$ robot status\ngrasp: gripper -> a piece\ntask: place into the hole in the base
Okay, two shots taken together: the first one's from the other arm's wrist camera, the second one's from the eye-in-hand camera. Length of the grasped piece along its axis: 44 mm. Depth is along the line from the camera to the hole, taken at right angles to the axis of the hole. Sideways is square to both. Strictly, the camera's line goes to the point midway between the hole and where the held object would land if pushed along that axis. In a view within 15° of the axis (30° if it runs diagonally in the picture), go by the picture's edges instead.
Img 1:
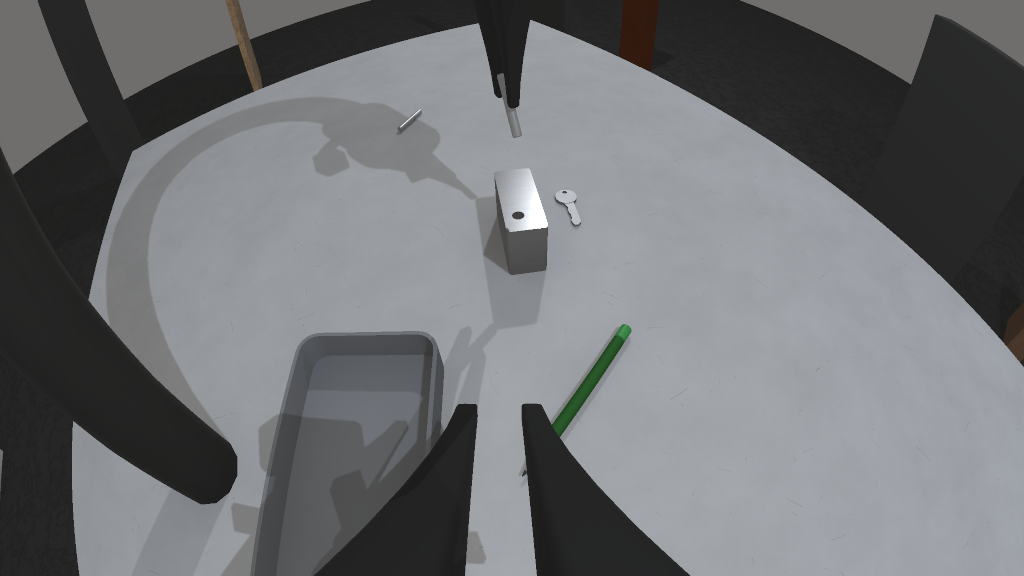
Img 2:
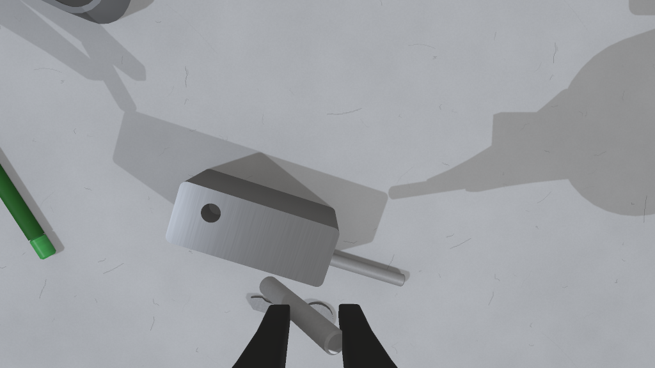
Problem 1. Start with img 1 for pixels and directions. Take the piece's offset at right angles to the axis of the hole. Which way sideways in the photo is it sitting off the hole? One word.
right
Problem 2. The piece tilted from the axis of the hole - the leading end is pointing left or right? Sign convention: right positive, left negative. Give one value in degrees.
12
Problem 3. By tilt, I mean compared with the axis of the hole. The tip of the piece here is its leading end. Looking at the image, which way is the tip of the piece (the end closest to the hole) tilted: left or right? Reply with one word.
right
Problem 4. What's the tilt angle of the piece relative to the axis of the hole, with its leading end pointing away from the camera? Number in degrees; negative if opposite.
-26
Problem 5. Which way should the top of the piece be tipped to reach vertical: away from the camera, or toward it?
toward
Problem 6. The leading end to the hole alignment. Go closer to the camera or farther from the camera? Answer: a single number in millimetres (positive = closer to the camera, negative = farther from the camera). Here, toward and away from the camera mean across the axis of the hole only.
32.0
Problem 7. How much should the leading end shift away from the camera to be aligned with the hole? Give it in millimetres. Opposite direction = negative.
-32.0
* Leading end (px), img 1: x=517, y=136
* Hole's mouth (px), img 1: x=518, y=215
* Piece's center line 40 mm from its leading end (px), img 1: x=503, y=79
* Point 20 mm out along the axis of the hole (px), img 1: x=517, y=191
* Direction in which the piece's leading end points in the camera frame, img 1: [0.24, 0.89, 0.38]
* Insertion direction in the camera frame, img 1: [0.03, 0.65, 0.76]
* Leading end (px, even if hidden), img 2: x=267, y=285
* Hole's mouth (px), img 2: x=210, y=213
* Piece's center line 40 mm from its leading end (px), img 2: x=328, y=336
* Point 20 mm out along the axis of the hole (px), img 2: x=198, y=224
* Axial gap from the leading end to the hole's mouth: 42.6 mm
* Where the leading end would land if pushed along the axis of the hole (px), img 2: x=277, y=247
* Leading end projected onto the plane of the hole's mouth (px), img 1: x=519, y=187
